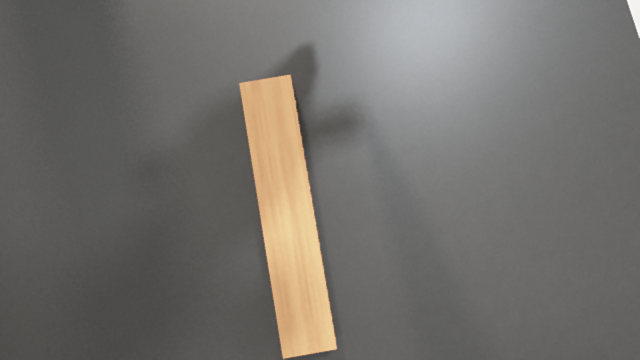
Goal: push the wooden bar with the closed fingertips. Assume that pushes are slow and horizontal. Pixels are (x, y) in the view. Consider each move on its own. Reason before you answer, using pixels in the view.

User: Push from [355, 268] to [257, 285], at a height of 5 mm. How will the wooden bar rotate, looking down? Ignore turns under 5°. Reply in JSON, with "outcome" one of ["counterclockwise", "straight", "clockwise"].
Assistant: Center of mass: [287, 212]
Looking along the push, its line passes 39 mm left of the center of mass.
Pushing on the left turns it clockwise.
Answer: {"outcome": "clockwise"}

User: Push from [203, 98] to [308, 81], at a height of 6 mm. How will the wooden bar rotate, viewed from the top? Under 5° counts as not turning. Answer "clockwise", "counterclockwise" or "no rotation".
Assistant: Center of mass: [287, 212]
Looking along the push, its line passes 77 mm left of the center of mass.
Pushing on the left turns it clockwise.
Answer: clockwise

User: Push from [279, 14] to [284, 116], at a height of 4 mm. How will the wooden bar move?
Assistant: Center of mass: [287, 212]
Looking along the push, its line passes 1 mm left of the center of mass.
That leaves almost no lever to turn it.
Answer: It slides along with almost no turn.
